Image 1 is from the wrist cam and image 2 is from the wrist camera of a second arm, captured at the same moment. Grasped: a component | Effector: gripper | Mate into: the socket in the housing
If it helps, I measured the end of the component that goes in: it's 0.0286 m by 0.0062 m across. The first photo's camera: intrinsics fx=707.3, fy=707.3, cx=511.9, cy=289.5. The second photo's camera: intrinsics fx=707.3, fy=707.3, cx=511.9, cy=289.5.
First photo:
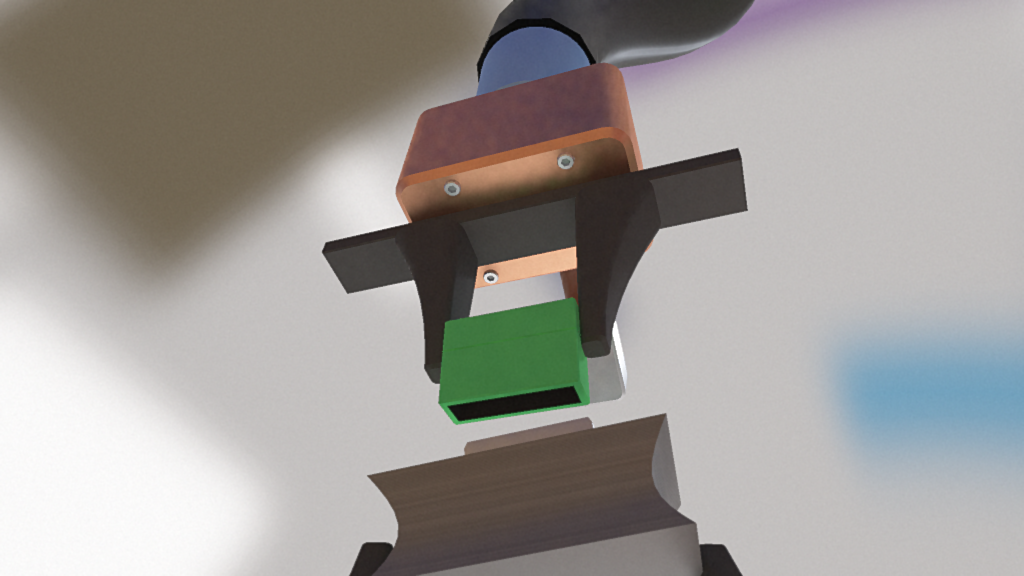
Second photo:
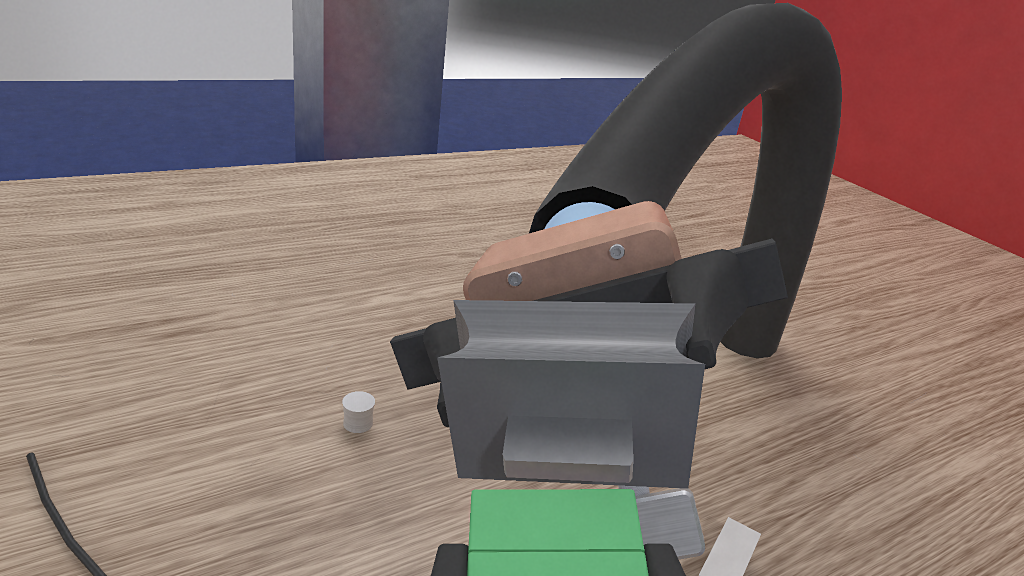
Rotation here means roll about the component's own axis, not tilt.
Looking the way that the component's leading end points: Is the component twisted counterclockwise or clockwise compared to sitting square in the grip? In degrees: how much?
Counterclockwise, 15°
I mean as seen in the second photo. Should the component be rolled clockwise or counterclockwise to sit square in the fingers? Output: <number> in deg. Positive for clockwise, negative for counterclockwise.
-15
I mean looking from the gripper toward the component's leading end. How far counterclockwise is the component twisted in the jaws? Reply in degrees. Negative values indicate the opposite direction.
15
